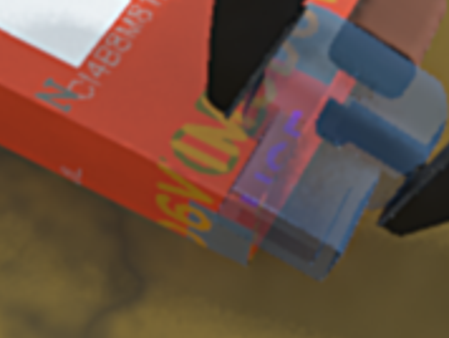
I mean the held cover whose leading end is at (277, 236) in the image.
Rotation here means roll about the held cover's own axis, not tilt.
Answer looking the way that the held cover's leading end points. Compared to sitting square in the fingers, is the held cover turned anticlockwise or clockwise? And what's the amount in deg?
clockwise, 6°
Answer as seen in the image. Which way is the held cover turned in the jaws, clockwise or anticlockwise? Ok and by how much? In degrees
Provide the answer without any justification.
anticlockwise, 6°
